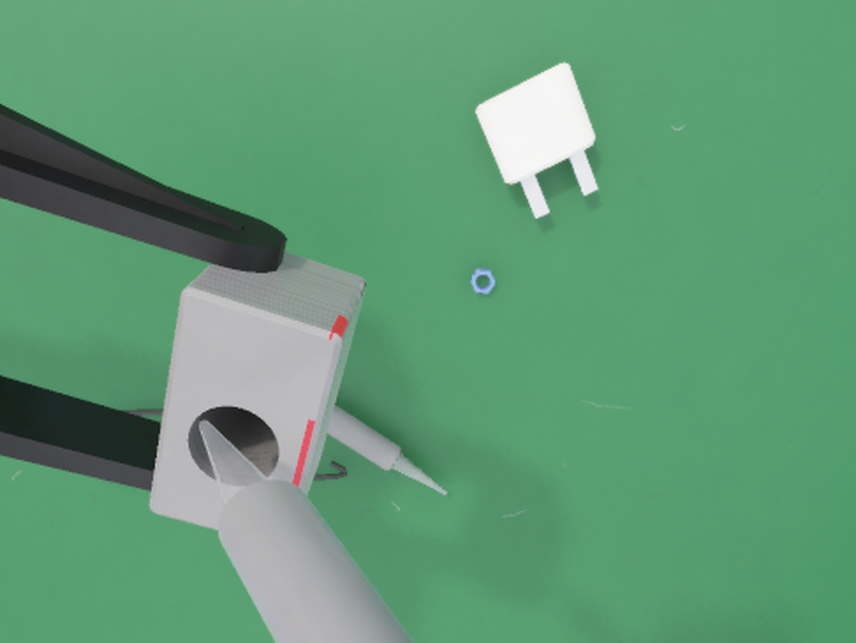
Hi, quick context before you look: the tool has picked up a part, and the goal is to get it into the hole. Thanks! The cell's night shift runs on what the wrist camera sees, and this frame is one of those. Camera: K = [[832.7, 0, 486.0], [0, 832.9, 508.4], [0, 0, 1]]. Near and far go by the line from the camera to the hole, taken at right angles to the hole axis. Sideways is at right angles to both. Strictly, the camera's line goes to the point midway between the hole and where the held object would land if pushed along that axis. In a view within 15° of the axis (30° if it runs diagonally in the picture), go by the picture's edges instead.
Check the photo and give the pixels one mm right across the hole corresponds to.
5.6
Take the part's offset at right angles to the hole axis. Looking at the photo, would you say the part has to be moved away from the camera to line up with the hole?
Yes
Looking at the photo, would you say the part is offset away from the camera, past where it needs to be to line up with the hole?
No
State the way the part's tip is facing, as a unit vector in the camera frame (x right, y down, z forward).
[-0.51, -0.50, 0.70]
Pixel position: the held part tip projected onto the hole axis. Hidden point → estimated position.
(218, 474)
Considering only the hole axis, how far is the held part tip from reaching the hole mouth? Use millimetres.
10.4 mm
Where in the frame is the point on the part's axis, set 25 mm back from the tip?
(249, 496)
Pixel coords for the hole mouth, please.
(233, 447)
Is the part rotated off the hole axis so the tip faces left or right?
Left
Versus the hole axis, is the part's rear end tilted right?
Yes
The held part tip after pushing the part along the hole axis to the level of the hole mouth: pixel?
(220, 400)
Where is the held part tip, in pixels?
(204, 425)
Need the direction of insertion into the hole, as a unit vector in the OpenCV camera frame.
[0.00, -0.52, 0.85]
